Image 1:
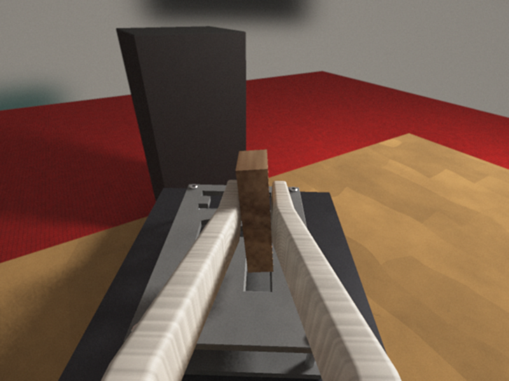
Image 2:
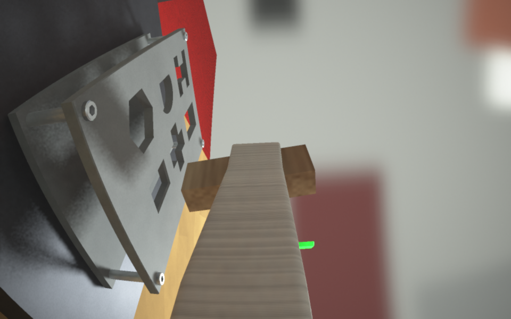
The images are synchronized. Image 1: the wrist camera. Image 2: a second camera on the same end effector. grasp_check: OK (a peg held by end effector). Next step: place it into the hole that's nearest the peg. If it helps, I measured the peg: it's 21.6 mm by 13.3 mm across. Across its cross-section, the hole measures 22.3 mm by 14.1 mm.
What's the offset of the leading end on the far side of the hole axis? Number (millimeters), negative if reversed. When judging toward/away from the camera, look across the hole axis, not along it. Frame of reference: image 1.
-0.3

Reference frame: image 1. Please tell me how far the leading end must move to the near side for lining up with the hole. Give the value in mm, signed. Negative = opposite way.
-0.3

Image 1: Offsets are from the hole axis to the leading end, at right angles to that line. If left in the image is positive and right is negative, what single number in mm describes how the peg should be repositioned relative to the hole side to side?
+1.0 mm

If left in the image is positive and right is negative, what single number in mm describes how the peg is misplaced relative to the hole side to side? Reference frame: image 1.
-1.0 mm

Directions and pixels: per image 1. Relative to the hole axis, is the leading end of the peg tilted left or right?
right

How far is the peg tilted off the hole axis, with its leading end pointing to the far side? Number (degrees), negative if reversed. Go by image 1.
-3.9

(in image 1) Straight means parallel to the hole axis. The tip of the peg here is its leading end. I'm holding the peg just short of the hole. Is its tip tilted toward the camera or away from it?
Toward the camera.
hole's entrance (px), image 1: (258, 273)
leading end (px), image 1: (260, 257)
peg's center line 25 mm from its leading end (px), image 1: (257, 220)
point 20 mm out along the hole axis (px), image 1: (259, 249)
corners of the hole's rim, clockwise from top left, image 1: (247, 258), (270, 259), (270, 290), (245, 290)
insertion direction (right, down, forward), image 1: [-0.01, 0.83, 0.56]
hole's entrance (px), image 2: (160, 185)
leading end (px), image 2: (188, 186)
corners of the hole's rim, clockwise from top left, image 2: (163, 160), (169, 182), (158, 211), (150, 188)
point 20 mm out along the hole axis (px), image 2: (199, 184)
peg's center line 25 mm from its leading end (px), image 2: (239, 179)
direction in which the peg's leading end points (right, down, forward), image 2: [-0.99, 0.16, 0.04]
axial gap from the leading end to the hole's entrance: 14.2 mm
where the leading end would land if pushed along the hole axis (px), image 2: (161, 187)
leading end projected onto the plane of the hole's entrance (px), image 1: (260, 274)
